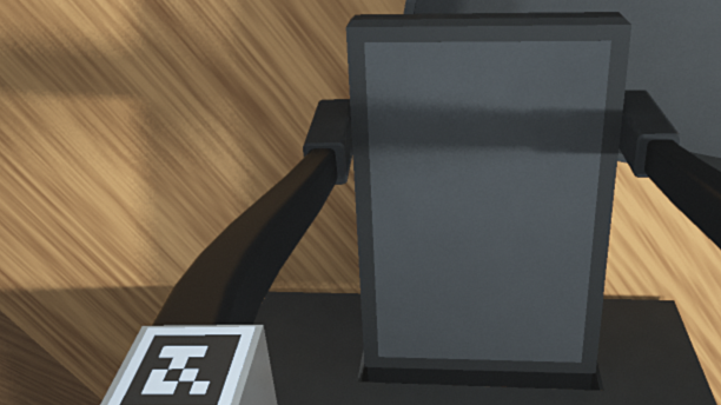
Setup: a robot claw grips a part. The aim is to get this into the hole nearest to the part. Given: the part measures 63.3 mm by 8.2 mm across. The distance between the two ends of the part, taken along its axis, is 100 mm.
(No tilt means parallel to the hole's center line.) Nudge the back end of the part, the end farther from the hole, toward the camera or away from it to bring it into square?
Toward the camera
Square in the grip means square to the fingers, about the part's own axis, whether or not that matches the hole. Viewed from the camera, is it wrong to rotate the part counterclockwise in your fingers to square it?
No
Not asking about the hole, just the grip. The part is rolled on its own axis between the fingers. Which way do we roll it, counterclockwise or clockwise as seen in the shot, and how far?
Counterclockwise, 2°
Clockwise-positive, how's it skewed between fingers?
+2°
